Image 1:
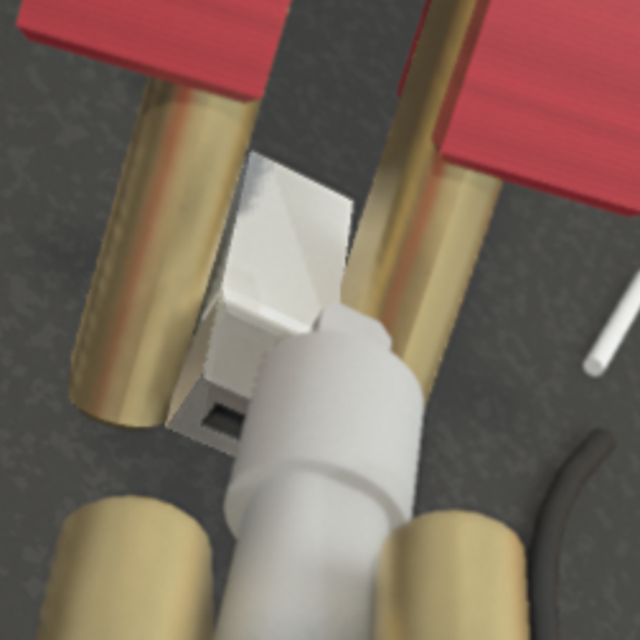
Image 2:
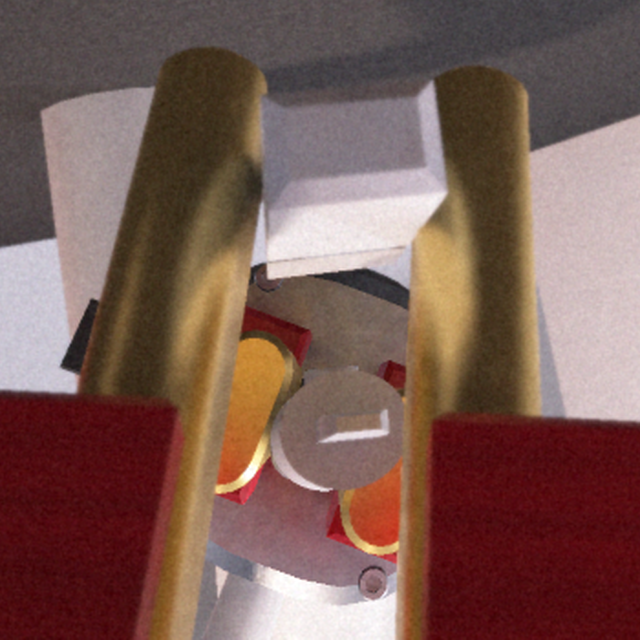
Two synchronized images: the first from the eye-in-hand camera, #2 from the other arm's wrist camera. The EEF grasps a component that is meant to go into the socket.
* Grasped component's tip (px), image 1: [354, 318]
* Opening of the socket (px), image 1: [245, 429]
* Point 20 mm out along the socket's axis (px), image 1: [212, 612]
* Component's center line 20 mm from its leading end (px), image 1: [323, 488]
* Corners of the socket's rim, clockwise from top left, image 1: [216, 403], [288, 434], [272, 455], [201, 424]
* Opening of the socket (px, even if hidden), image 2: [327, 230]
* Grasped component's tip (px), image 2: [358, 423]
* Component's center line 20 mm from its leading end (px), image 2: [333, 434]
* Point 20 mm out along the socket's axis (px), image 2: [318, 261]
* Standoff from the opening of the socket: 1.6 mm
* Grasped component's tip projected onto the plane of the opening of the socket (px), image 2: [360, 423]
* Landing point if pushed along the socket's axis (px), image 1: [355, 305]
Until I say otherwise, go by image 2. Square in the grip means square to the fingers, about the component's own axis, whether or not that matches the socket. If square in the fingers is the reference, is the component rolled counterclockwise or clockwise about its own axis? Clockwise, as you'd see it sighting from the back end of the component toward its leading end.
Clockwise
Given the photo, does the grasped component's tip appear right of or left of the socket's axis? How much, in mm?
Right, 3.6 mm
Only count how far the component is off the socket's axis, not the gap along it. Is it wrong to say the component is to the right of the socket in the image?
No
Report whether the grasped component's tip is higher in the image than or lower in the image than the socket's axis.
Lower
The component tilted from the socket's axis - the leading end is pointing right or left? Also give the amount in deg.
Right, 3 deg
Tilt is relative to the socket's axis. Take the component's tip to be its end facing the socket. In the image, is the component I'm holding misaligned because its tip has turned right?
Yes
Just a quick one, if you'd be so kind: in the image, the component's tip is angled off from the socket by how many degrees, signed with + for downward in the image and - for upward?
-2°
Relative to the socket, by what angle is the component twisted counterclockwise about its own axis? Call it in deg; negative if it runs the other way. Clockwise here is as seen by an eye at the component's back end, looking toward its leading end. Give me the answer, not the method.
2
